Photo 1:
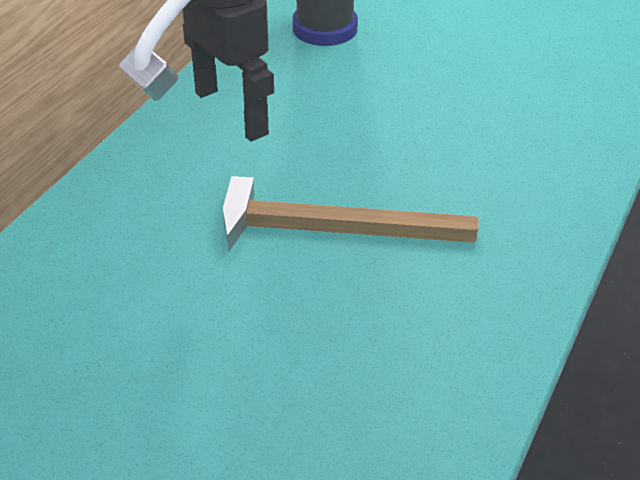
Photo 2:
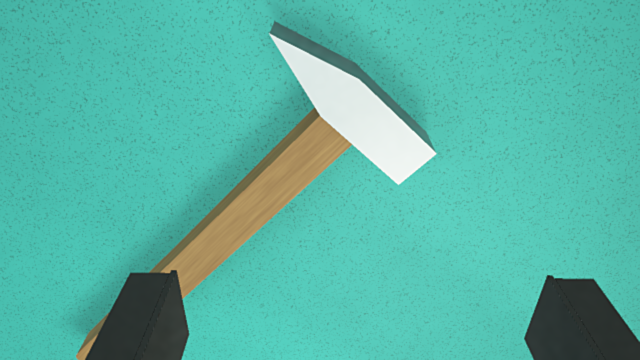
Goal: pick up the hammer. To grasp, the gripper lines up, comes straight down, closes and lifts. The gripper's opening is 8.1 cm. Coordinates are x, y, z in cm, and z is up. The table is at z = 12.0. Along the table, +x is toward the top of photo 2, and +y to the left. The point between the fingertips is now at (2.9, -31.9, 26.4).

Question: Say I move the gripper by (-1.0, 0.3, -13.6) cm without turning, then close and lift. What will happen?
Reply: A finger hits the hammer on the way in.

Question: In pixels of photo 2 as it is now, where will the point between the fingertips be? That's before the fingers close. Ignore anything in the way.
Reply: (332, 115)
